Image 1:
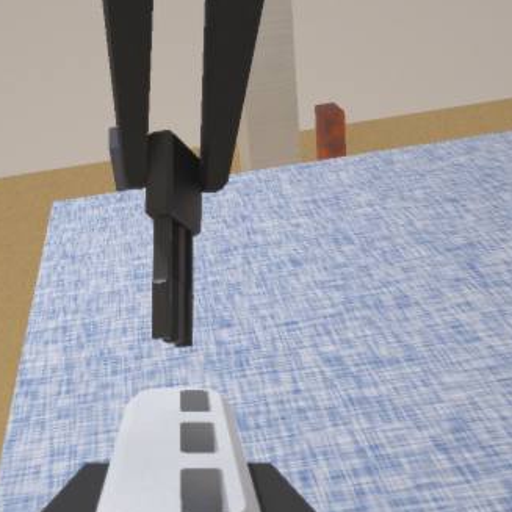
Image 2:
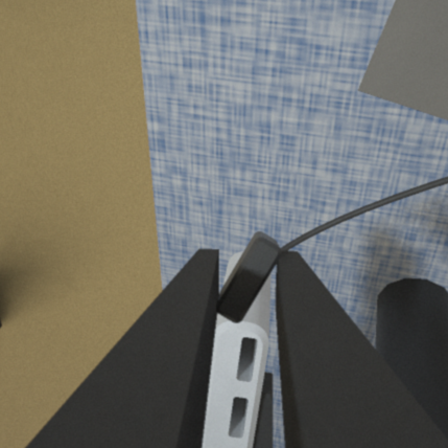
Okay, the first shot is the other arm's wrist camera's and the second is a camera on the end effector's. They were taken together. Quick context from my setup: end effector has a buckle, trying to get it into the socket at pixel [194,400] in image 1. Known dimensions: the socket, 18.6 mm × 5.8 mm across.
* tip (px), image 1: [172, 342]
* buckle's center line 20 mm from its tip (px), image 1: [173, 261]
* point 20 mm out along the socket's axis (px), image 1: [195, 294]
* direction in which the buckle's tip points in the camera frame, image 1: [-0.01, 0.99, -0.10]
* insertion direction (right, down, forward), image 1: [0.00, 0.98, 0.20]
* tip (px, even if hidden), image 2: [248, 255]
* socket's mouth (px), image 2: [246, 359]
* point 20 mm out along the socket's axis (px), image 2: [243, 396]
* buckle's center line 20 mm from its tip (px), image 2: [248, 263]
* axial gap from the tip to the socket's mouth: 5 mm
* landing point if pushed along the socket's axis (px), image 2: [249, 250]
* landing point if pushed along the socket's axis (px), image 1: [172, 361]

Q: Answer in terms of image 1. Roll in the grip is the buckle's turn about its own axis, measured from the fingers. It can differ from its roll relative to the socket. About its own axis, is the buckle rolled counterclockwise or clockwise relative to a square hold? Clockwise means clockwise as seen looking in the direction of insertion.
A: clockwise

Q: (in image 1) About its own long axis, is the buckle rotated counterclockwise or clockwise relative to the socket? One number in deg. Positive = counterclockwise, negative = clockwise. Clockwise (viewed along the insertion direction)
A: -23

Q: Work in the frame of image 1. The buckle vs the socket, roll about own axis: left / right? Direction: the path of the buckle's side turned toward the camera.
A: left

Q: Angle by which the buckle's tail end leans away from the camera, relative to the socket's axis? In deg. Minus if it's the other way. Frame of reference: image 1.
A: 18

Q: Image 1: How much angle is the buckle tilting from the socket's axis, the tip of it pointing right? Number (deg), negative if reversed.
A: -1

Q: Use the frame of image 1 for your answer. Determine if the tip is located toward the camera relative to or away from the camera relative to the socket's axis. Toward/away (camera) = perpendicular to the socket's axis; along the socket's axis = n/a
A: away

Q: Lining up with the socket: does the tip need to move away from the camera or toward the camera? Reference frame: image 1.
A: toward
